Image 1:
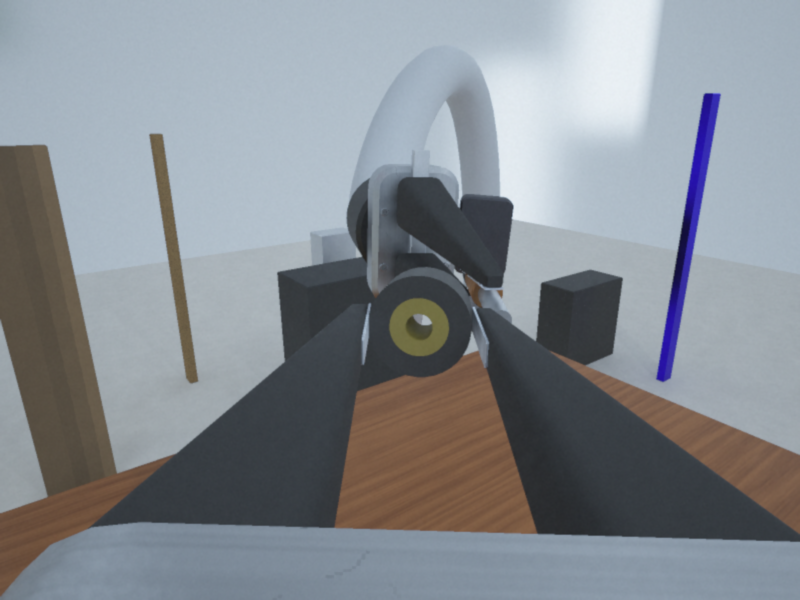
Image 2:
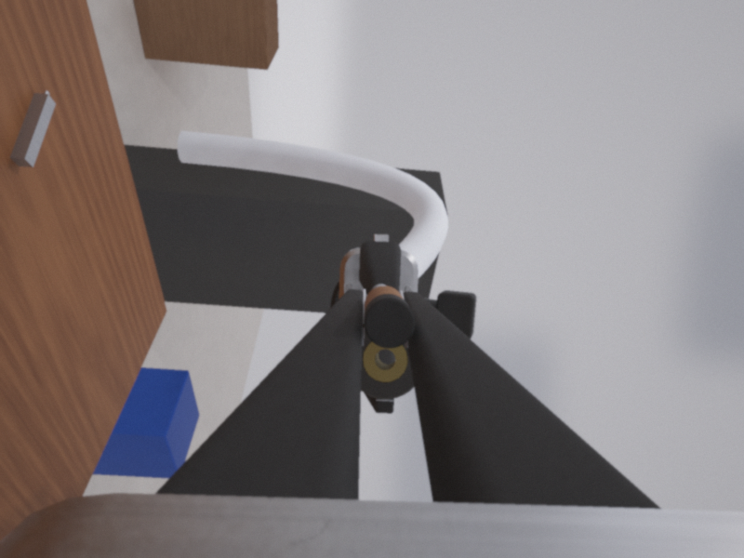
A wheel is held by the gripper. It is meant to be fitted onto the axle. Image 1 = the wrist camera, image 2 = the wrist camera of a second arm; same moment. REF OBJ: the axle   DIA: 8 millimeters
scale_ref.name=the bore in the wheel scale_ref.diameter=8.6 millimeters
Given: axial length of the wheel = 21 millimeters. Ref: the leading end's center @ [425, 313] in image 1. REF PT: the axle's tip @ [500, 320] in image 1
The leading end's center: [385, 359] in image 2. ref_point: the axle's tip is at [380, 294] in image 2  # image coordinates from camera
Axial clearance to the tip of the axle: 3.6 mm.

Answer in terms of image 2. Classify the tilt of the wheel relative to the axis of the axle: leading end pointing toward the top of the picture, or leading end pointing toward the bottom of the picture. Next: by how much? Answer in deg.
up, 8 degrees
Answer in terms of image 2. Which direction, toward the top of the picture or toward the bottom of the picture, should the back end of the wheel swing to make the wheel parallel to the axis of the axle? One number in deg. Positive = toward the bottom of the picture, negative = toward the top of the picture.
-8
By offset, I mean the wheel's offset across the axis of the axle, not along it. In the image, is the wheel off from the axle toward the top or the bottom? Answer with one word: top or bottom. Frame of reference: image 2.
bottom
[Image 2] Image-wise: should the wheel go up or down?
Up
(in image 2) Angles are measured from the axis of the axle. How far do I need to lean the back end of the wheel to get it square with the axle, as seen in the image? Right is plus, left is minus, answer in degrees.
-6°
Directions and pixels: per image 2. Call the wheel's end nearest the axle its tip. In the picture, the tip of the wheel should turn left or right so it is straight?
right
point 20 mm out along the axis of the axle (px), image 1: [511, 341]
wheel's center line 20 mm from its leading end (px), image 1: [419, 327]
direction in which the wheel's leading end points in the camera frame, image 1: [0.14, -0.19, 0.97]
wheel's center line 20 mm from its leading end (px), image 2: [387, 355]
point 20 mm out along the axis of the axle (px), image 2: [379, 288]
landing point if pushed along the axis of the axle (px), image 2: [385, 361]
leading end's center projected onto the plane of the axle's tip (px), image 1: [424, 309]
